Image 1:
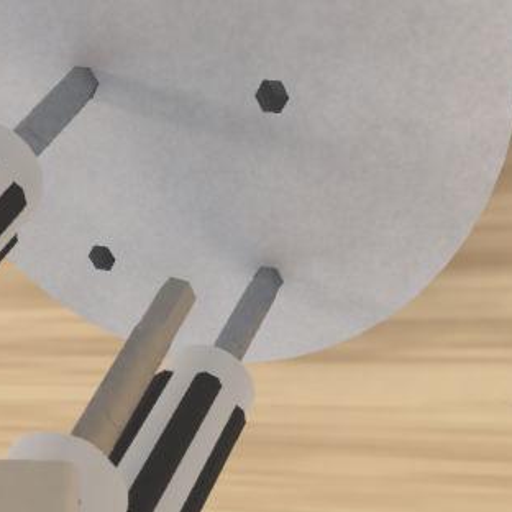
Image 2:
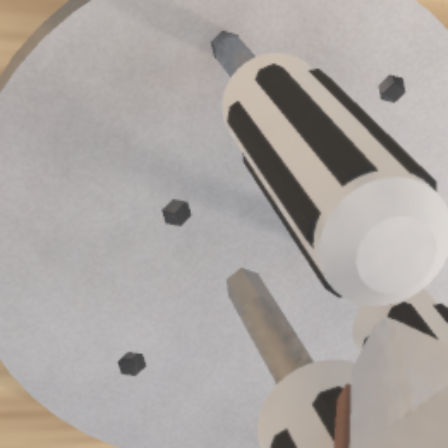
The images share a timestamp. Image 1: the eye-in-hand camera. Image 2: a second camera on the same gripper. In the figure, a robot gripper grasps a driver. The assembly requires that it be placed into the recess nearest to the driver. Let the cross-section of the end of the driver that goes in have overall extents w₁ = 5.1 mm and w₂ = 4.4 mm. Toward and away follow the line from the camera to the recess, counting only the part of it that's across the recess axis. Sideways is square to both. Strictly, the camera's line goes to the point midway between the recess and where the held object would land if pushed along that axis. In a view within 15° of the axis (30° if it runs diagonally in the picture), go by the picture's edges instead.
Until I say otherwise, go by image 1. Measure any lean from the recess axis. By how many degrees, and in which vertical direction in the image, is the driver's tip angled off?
3° up
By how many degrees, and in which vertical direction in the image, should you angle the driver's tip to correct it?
3° down
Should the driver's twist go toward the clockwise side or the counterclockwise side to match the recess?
counterclockwise
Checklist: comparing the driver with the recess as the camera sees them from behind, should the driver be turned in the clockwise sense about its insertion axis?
No
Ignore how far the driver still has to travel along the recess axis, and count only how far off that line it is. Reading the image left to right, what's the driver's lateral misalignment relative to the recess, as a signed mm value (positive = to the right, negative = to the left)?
+1 mm
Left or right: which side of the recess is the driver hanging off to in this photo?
right
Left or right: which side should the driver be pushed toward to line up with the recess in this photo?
left
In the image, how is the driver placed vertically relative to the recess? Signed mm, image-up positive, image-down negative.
-7 mm
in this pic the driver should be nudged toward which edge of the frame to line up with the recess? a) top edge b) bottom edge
a
